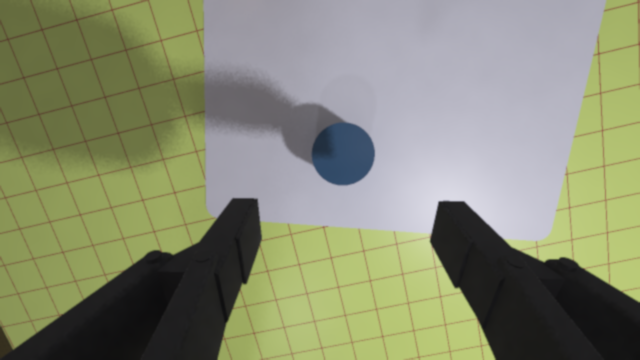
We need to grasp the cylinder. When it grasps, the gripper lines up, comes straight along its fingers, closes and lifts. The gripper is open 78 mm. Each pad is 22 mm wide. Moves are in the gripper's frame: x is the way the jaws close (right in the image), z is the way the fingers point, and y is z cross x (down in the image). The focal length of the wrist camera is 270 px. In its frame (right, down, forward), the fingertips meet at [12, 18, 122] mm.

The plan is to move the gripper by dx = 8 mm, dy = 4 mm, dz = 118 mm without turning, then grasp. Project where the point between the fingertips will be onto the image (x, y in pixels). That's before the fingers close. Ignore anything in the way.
[346, 145]

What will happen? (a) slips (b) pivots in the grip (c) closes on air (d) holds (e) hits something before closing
d
